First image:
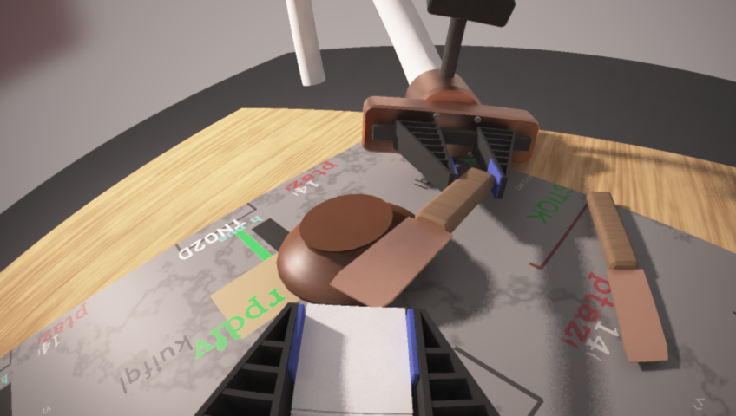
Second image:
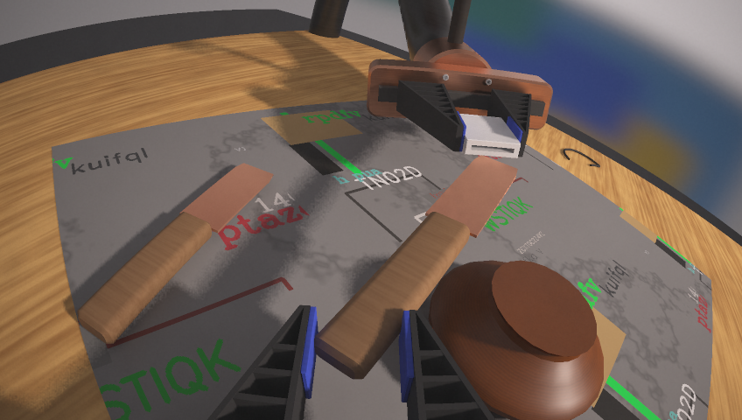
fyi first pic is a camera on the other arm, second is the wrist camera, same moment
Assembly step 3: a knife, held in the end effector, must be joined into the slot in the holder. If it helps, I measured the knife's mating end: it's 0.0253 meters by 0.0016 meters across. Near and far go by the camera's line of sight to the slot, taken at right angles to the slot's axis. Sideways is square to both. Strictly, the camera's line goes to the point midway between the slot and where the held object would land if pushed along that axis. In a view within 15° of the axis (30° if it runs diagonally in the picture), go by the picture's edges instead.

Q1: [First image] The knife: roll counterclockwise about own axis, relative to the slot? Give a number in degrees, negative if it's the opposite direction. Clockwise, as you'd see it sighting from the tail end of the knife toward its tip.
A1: 0.0

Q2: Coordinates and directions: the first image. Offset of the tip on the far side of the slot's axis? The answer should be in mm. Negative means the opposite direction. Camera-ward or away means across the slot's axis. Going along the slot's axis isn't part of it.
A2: 2.8

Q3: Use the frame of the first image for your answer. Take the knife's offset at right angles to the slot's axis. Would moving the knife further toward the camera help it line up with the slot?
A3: Yes

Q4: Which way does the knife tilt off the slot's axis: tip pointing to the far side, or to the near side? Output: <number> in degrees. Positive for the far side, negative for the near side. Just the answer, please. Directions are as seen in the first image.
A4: -5.1

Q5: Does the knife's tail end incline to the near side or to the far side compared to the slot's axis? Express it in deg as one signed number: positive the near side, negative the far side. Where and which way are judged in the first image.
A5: -5.1

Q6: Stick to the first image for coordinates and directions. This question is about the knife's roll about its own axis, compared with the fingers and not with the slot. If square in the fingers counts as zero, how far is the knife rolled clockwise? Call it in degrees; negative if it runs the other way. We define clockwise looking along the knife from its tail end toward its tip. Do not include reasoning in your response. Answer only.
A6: -1.6
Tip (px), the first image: x=352, y=297
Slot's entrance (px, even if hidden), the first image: x=355, y=314
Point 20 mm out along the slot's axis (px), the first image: x=357, y=275
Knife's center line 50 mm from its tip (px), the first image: x=416, y=239
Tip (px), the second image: x=499, y=162
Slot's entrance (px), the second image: x=493, y=149
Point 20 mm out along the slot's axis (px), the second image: x=502, y=165
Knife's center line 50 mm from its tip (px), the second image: x=464, y=207
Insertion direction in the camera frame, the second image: [0.00, -0.58, 0.82]
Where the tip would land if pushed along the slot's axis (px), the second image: x=494, y=153
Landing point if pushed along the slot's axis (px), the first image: x=351, y=319

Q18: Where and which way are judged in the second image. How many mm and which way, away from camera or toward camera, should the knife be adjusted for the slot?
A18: 3.0 mm toward the camera.
